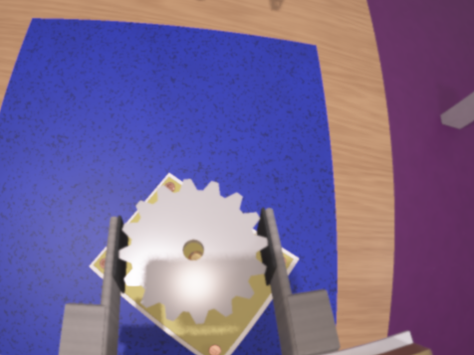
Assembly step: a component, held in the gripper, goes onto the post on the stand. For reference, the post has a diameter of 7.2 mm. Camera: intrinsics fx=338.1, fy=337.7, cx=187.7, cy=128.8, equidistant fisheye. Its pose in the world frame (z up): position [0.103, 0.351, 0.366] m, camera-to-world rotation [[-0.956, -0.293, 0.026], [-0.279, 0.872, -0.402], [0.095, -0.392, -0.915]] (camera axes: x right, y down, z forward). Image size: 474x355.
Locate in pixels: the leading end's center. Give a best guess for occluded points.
(193, 252)
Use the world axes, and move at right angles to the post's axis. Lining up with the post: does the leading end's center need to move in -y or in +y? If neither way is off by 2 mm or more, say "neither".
neither
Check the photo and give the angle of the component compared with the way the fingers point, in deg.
67°
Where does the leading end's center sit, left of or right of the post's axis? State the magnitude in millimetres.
0 mm
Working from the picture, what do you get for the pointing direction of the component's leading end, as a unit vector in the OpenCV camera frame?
[0.02, 0.44, 0.90]
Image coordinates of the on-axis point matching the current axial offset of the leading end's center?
(193, 252)
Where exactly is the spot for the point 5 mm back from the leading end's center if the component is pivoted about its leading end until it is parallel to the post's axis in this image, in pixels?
(192, 249)
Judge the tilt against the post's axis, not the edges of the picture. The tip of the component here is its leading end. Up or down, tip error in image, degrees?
Up 6°
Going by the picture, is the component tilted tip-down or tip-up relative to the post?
tip-up
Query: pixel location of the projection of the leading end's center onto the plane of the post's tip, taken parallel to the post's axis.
(196, 258)
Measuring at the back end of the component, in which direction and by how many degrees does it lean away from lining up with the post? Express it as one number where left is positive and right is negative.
-5°
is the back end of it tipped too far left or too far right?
right
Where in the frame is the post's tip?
(196, 258)
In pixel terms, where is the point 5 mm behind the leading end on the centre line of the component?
(193, 251)
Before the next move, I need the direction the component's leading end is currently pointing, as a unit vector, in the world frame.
[-0.13, 0.02, -0.99]
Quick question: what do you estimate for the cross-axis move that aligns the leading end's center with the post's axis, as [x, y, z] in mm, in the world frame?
[-0.1, 0.0, 0.0]
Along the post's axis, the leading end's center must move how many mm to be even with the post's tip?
Unclear when looking along the axis: roughly 9 to 23 mm. A look from the side would settle it.
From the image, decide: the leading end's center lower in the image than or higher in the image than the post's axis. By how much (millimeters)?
0 mm
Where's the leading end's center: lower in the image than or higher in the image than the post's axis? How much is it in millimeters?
0 mm
